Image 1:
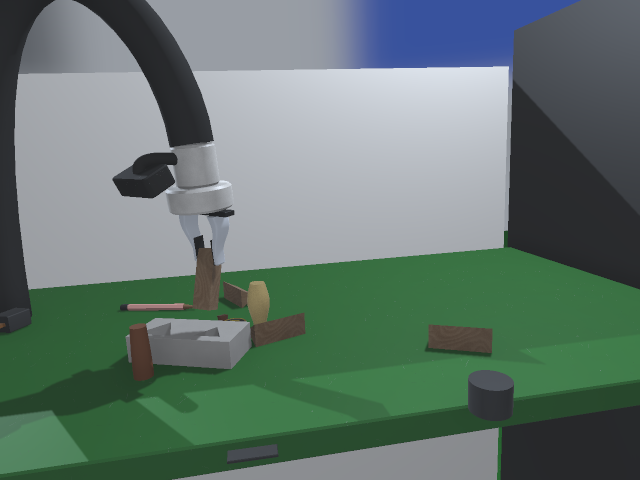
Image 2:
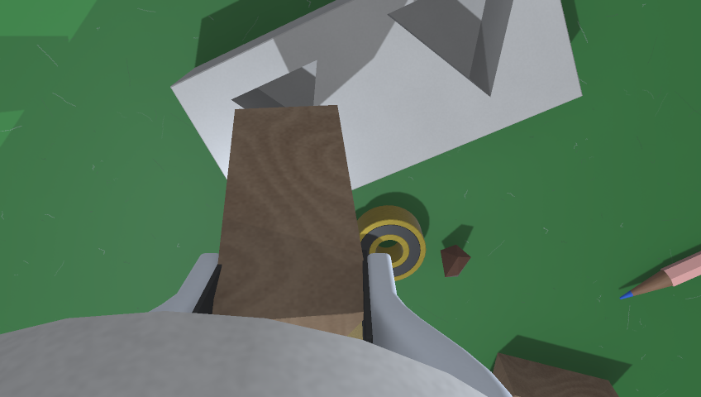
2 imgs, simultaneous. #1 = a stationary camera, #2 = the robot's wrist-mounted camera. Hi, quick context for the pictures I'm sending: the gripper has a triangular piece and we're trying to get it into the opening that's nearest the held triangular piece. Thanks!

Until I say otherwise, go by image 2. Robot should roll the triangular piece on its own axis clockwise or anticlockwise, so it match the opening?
anticlockwise
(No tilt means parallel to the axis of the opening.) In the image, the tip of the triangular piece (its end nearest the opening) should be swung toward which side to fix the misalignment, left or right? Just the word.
right
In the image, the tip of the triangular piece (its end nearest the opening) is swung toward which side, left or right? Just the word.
left
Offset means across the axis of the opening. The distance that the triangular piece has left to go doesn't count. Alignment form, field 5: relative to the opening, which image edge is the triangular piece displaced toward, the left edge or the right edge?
Right edge
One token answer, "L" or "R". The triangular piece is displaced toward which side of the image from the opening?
R
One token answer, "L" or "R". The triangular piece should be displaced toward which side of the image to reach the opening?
L
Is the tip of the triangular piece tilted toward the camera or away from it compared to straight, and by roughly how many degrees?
Toward the camera, 15°
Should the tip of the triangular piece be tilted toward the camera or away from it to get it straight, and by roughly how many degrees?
Away from the camera, 15°
